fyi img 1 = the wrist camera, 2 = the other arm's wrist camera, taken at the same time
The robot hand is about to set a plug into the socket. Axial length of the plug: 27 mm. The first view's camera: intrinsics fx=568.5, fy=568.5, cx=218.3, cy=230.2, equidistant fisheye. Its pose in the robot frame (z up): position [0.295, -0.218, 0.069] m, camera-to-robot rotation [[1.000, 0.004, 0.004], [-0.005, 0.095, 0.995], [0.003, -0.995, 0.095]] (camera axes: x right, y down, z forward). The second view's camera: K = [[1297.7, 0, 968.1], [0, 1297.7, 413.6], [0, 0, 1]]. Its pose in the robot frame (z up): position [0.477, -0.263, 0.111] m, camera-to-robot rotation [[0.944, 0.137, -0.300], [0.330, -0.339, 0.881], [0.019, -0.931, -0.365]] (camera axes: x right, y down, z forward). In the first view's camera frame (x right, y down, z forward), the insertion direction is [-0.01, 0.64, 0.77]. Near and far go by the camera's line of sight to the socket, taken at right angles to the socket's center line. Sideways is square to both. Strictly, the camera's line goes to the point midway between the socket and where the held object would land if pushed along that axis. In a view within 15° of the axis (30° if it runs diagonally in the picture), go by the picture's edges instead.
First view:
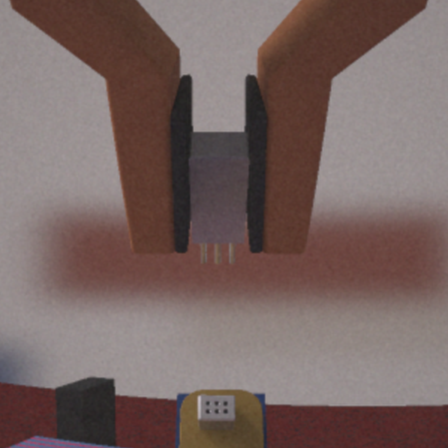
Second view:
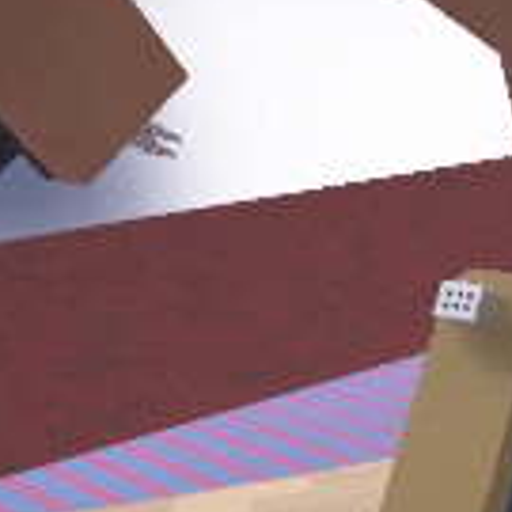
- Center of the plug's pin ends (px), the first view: [217, 256]
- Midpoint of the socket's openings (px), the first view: [216, 407]
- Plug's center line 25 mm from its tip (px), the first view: [219, 153]
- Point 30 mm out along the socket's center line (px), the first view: [217, 360]
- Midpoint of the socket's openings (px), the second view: [457, 300]
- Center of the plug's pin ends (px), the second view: [164, 146]
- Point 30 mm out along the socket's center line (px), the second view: [354, 246]
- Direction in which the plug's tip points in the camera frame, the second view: [0.26, 0.25, 0.93]
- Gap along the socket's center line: 71.4 mm
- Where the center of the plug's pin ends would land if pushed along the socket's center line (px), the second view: [457, 300]
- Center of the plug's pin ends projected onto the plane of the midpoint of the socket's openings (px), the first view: [216, 407]
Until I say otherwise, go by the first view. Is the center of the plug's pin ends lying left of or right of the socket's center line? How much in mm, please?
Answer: Left, 0.1 mm
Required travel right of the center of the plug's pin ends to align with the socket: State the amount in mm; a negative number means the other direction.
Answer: 0.1
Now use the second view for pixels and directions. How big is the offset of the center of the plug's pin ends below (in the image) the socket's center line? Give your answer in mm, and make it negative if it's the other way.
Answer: 0.1
